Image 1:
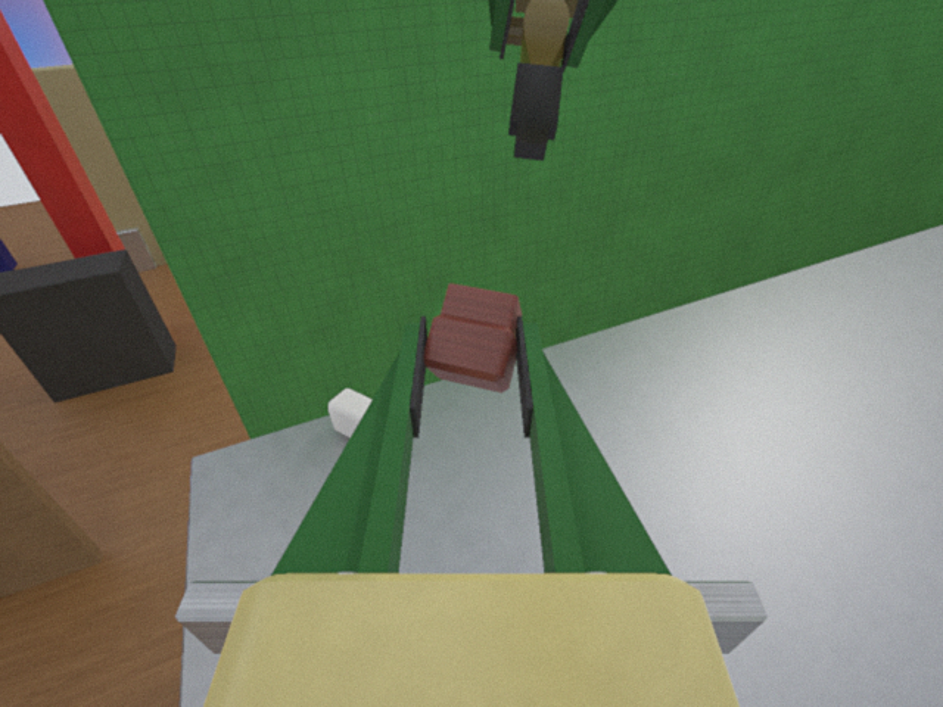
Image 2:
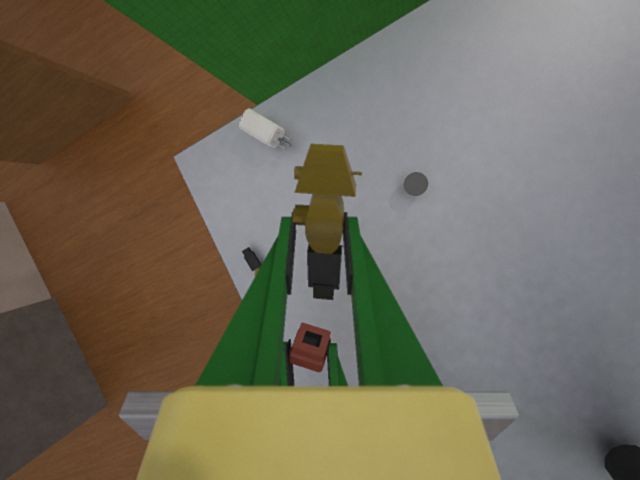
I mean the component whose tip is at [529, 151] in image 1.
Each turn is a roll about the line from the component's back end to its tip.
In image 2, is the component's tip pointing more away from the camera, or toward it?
away
